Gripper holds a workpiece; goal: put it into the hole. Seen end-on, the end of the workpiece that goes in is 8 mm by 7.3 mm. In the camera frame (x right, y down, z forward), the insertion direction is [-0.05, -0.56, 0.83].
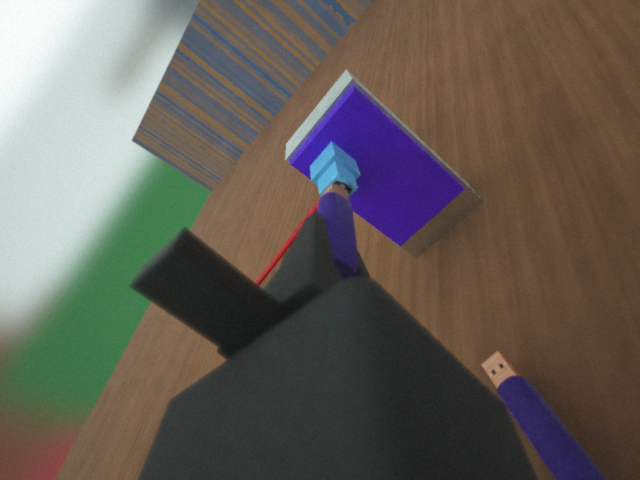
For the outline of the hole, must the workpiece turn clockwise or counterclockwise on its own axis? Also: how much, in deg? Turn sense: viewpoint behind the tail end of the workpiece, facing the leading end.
3° clockwise
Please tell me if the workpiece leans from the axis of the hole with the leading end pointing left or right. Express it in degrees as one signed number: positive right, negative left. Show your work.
Leading end at (334, 192)
30 mm back along its center line: (335, 230)
If it were straight, that would be at (342, 232)
The difference has a component of 5.6 px left
At about 2.96 px/mm, that's 5.6 / 2.96 = 1.9 mm
Its tail end leans asin(1.9 / 30) = 4° that way, so its leading end points right
So: 4
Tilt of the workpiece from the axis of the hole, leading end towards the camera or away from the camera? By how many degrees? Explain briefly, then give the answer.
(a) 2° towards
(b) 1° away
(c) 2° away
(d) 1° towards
If it were straight, the workpiece would be seen about 27° from end-on
It's seen about 25° from end-on
Its tail end leans 27 - 25 = 2° towards the camera, so its leading end points away from the camera
So: c
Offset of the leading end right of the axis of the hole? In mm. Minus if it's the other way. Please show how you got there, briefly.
Leading end at (334, 192), hole at (338, 191)
Gap along the axis ≈ 0.4 mm
Pushed straight in, it lands at (334, 192)
Its miss has a component of 4.0 px left
Scale that way ≈ 2.47 px/mm
Offset = 4.0 / 2.47 = 1.6 mm
So: -1.6
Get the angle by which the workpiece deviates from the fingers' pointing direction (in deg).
0
